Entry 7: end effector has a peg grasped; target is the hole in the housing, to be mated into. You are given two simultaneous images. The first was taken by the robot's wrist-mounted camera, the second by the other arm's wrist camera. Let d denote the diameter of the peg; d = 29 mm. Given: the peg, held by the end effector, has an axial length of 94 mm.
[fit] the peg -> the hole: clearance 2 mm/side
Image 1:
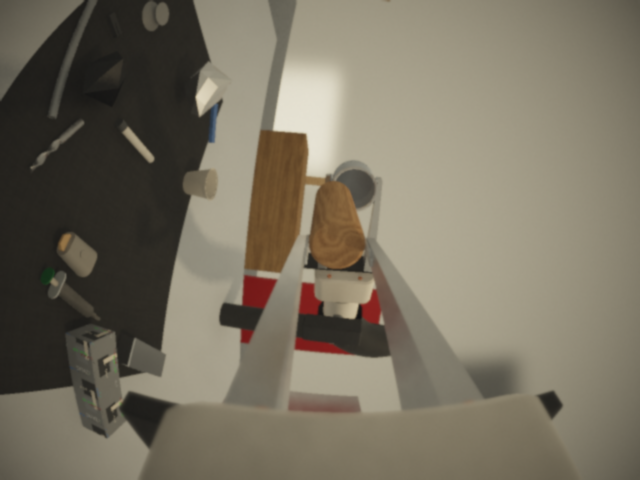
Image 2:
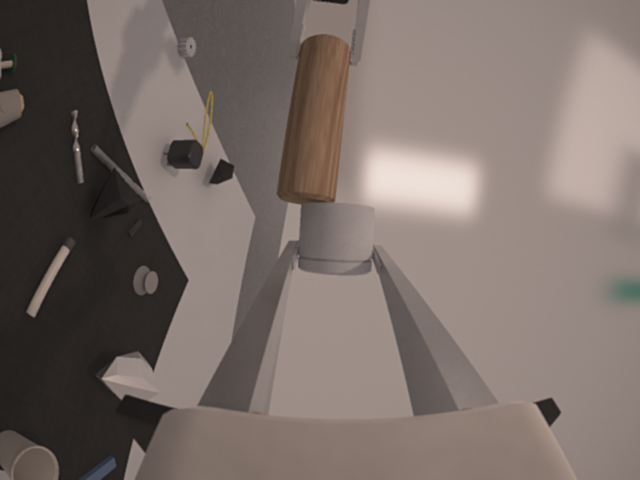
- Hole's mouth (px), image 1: (354, 189)
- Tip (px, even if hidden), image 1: (333, 198)
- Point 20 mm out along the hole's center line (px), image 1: (355, 196)
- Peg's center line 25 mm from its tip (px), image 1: (334, 206)
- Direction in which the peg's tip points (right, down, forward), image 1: [0.02, -0.39, 0.92]
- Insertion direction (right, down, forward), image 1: [0.09, -0.42, 0.90]
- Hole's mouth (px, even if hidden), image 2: (337, 207)
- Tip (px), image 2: (305, 201)
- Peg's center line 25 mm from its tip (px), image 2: (311, 153)
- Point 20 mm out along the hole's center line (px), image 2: (339, 169)
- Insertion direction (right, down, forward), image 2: [-0.05, 1.00, 0.01]
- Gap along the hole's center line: 1 mm
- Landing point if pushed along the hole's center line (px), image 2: (305, 203)
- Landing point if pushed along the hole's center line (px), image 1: (333, 197)
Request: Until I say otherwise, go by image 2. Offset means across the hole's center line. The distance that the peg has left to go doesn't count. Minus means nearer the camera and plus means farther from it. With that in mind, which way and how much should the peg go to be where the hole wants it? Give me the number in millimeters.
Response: +8 mm
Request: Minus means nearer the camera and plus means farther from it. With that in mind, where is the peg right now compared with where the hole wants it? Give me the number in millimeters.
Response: -8 mm
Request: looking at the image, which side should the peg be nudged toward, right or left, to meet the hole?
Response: right
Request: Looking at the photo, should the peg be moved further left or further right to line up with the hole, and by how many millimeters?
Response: Further right, 16 mm
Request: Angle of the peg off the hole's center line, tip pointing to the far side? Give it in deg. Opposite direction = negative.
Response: -2.1
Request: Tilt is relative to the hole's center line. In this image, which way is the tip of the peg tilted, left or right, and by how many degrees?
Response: Left, 3.6 degrees
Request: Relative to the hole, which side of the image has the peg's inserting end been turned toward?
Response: Left
